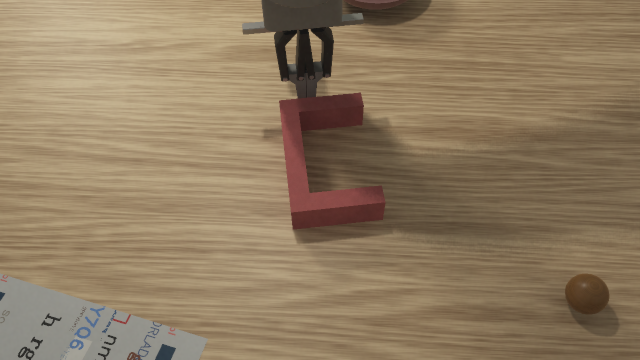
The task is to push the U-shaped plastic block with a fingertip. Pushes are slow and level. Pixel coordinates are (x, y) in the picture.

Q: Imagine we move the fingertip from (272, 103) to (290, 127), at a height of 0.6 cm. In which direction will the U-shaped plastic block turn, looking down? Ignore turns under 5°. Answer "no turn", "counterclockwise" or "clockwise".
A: no turn
